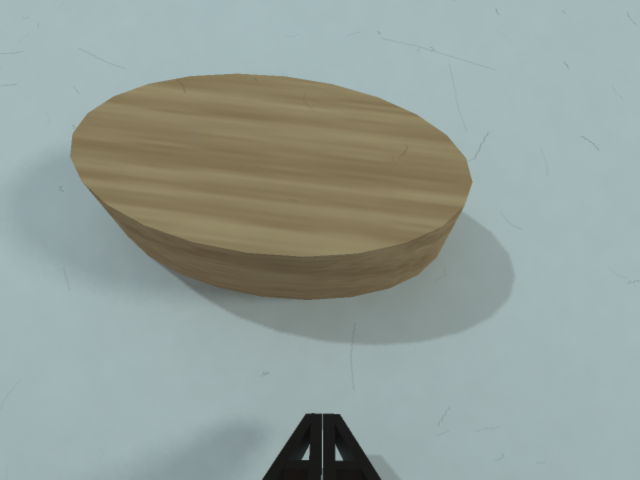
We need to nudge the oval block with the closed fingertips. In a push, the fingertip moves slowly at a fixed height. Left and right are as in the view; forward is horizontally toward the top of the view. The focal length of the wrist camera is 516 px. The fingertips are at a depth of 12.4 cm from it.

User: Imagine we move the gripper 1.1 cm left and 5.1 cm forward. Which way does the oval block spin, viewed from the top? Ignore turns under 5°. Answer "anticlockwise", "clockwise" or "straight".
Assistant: straight
